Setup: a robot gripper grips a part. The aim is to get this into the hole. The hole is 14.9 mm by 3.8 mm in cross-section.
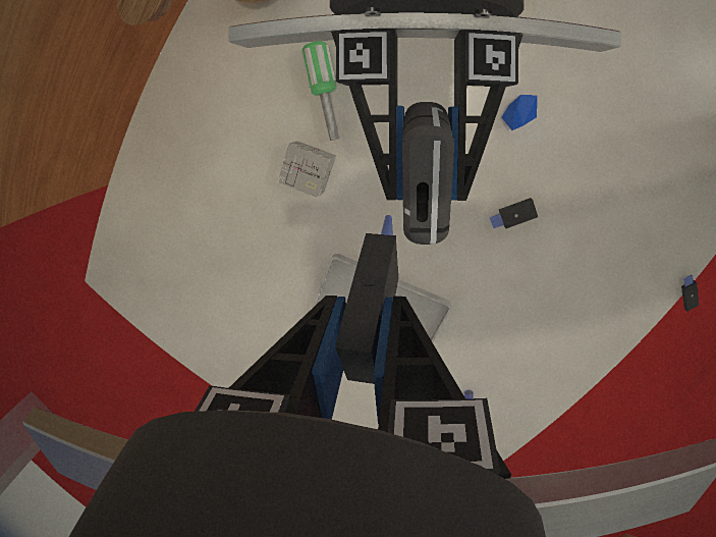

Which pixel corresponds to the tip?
x=389, y=228
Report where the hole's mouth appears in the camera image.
x=422, y=202
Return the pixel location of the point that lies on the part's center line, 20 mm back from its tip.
x=378, y=278
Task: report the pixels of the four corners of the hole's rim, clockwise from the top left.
x=416, y=182, x=429, y=182, x=427, y=222, x=416, y=222
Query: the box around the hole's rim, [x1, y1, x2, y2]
[416, 182, 429, 222]
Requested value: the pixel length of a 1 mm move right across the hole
3.2
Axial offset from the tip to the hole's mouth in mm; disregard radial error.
3 mm
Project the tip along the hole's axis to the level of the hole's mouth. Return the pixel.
x=390, y=223
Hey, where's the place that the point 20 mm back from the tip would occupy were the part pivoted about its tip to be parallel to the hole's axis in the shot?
x=386, y=270
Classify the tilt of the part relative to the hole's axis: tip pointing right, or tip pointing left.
right
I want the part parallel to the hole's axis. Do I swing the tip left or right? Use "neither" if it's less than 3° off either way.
left
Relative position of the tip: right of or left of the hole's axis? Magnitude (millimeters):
10 mm left
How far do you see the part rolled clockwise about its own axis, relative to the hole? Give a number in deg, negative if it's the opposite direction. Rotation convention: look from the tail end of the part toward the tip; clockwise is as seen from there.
0
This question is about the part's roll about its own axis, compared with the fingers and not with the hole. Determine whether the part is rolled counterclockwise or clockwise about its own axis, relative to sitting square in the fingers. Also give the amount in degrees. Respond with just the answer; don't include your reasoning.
0°
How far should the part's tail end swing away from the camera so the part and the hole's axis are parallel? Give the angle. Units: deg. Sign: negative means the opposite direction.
-11
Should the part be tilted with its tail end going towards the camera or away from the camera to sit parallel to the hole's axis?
towards
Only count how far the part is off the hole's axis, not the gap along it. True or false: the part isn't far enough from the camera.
False
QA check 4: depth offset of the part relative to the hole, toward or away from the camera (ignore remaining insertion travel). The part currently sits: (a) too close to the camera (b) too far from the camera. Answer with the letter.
b
